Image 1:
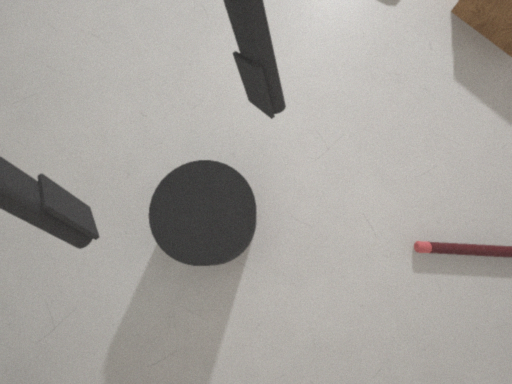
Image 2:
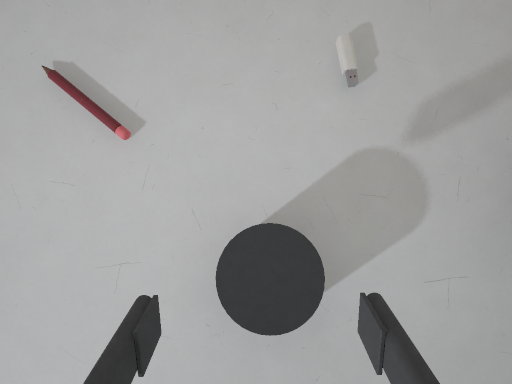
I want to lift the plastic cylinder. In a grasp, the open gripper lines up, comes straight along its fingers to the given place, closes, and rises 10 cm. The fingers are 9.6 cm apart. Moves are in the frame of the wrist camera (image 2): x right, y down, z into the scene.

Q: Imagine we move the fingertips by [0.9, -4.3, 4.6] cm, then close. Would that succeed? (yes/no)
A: no

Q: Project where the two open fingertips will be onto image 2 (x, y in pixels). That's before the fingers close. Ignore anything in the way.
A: [195, 217] and [350, 215]

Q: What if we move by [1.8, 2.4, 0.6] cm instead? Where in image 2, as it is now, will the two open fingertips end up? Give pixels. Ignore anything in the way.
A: [199, 358] and [390, 356]

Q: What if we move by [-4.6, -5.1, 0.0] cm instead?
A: [65, 208] and [263, 206]

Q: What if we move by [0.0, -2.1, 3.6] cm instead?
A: [177, 256] and [339, 254]

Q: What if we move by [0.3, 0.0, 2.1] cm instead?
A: [177, 300] and [353, 298]
